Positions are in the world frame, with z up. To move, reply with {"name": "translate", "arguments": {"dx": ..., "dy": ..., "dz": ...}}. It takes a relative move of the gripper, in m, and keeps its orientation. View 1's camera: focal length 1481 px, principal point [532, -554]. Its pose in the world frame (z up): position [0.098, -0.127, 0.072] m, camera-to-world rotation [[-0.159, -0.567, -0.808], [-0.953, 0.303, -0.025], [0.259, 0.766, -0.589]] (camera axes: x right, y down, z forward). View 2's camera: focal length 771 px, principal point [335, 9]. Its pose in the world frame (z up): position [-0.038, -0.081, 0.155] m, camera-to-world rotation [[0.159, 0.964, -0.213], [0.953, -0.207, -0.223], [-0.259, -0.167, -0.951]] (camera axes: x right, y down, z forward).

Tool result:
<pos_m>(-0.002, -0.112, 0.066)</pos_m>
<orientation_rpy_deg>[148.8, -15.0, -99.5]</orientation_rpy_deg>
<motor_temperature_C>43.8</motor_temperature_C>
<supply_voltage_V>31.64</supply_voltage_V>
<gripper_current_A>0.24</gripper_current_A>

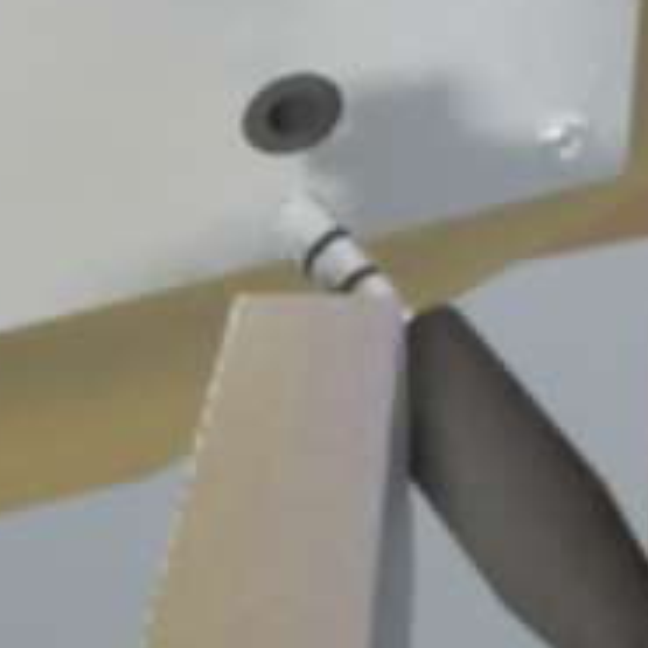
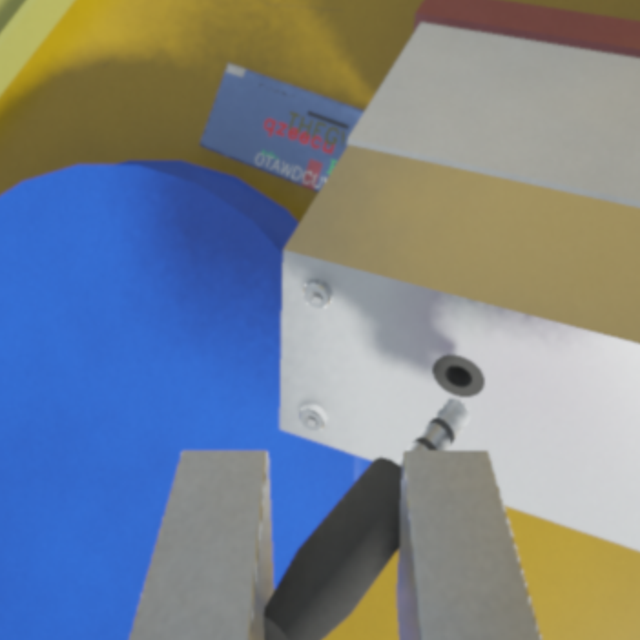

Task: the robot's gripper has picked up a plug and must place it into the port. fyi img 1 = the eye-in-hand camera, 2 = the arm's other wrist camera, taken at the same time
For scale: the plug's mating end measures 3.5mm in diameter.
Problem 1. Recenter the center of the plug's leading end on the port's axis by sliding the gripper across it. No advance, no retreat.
{"name": "translate", "arguments": {"dx": 0.001, "dy": -0.002, "dz": -0.001}}
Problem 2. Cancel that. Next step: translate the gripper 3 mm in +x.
{"name": "translate", "arguments": {"dx": 0.003, "dy": 0.000, "dz": 0.000}}
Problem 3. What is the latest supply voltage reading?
31.64 V
